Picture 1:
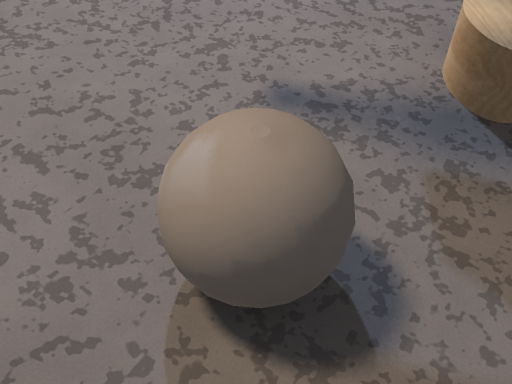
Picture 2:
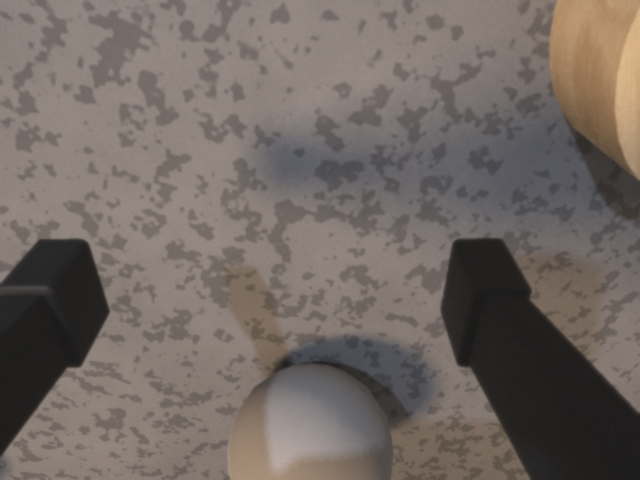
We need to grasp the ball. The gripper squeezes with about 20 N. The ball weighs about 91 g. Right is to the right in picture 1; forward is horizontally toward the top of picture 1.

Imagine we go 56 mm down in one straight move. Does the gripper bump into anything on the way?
No.
